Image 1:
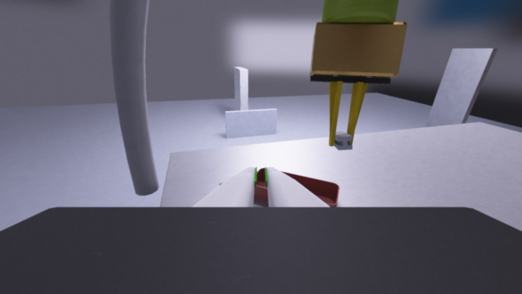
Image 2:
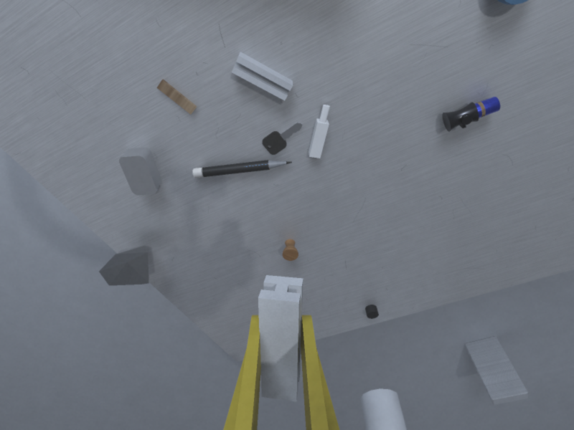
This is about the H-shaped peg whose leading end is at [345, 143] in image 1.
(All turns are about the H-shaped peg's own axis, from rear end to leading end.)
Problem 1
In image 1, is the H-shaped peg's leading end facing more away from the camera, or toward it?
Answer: Toward
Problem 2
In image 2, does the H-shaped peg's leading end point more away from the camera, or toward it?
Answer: Away
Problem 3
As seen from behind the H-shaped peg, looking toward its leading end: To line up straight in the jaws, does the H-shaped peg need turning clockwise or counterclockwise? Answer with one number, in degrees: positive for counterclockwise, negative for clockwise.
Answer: 9
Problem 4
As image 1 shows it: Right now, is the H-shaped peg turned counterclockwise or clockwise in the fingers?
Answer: Counterclockwise
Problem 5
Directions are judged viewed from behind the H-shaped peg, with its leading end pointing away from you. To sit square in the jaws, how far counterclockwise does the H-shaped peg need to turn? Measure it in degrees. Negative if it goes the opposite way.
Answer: 9
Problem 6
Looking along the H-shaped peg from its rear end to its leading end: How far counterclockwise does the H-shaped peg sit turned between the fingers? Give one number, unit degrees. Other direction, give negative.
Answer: -9
